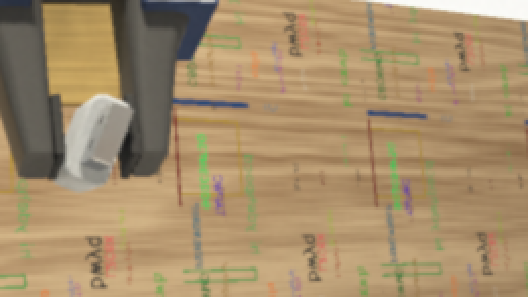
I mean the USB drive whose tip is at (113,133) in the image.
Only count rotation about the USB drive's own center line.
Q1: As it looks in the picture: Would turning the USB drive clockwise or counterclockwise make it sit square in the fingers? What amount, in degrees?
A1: Counterclockwise, 22°

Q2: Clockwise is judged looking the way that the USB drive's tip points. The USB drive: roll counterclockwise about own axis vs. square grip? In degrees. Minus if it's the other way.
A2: 22

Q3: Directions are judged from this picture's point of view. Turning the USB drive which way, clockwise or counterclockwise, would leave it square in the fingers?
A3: Counterclockwise

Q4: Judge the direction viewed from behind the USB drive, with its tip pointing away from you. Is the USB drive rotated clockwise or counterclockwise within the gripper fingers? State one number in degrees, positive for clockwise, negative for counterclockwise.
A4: -22

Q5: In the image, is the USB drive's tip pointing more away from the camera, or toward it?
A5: Toward
